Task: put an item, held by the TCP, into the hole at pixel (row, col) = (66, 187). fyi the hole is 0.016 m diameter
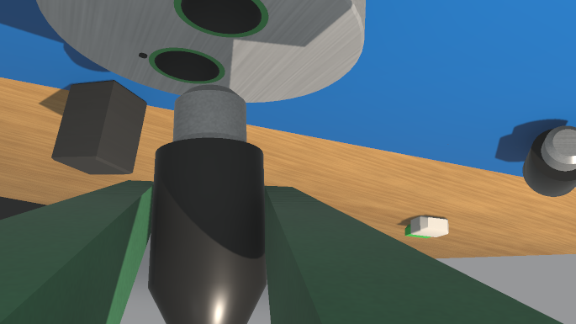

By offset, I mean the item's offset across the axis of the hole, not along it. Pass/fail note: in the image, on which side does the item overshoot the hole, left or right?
Right

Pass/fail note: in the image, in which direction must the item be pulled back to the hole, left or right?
Left

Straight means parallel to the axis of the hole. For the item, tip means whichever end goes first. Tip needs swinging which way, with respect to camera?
Toward the camera.

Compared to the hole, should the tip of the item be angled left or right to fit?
Right.

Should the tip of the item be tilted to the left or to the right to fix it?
The tip should be tilted to the right.

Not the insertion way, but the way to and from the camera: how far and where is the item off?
10.1 mm too close to the camera
